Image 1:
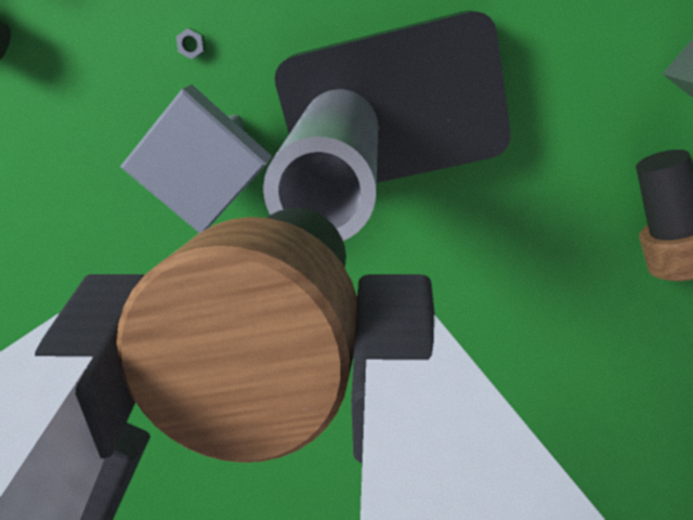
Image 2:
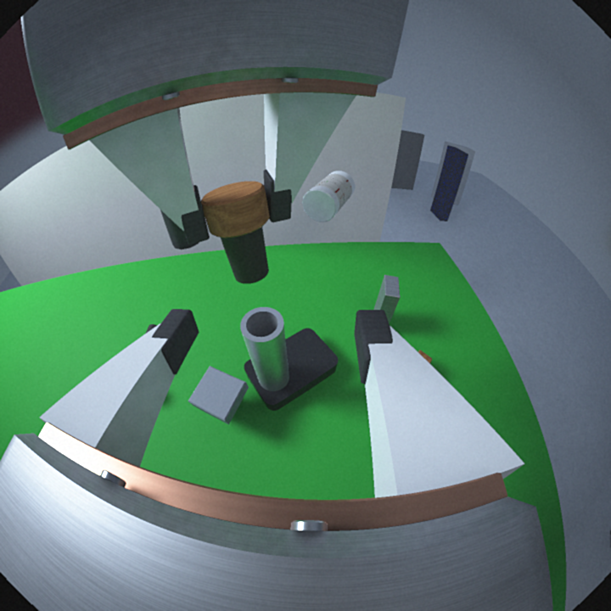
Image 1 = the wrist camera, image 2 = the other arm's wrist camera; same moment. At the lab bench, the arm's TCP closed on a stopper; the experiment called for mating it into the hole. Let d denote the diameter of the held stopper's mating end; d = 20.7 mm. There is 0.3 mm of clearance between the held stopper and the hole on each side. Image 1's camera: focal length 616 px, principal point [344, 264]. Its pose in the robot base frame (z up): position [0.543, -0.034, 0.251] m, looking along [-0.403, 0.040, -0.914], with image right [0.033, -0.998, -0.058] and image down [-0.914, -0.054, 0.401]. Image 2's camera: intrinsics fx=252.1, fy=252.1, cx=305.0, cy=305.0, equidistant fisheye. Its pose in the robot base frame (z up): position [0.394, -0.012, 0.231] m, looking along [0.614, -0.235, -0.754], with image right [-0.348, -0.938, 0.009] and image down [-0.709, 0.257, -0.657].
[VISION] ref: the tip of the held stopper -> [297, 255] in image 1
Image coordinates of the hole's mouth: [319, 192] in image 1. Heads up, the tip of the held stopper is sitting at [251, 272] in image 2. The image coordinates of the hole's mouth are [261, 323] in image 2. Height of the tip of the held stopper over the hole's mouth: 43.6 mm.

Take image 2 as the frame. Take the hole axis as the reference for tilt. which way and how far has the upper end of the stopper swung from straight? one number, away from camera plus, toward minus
+6°

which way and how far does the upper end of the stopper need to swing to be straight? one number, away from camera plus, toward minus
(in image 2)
-6°

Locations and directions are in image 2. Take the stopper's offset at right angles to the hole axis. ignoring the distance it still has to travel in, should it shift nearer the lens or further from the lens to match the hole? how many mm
nearer the lens, 0.9 mm

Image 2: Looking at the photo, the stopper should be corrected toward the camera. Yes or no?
Yes

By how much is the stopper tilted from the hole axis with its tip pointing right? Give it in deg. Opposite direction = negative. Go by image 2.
4

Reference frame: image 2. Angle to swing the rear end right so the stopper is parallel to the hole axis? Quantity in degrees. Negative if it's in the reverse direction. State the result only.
4

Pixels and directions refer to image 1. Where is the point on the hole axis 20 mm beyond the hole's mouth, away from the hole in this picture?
[311, 218]

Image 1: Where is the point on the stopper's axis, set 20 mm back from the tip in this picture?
[275, 291]

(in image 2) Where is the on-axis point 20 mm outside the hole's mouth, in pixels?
[257, 303]

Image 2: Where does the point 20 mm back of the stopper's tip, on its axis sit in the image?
[243, 240]

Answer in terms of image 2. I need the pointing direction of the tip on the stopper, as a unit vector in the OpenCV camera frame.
[0.08, 0.71, 0.69]

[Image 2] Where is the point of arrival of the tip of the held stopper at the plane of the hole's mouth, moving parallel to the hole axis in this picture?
[261, 322]

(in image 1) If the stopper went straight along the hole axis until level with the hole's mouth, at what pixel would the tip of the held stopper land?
[319, 189]

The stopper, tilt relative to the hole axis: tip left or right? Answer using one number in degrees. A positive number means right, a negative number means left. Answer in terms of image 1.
5
